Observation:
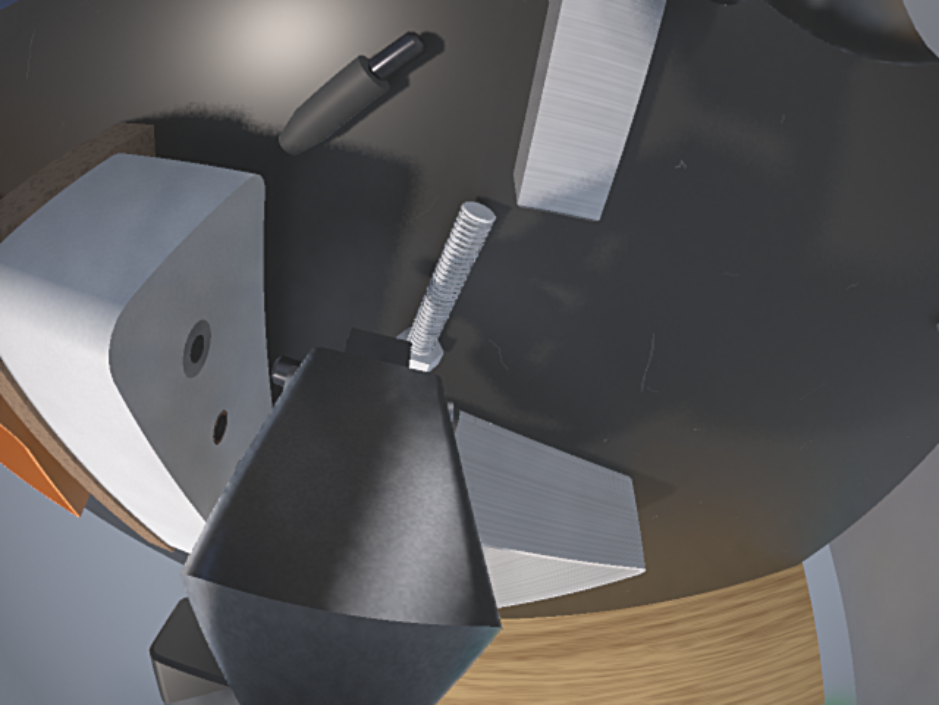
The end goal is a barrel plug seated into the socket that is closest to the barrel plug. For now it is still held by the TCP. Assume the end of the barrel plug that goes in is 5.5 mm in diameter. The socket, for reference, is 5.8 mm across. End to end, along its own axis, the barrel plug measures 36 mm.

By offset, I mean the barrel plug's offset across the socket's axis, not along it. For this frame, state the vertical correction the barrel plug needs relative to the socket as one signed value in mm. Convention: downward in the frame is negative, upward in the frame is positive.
-0.8 mm

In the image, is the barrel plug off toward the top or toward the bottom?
Top

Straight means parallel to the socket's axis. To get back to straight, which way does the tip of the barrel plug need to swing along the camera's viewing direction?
Toward the camera

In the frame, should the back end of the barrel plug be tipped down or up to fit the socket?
up
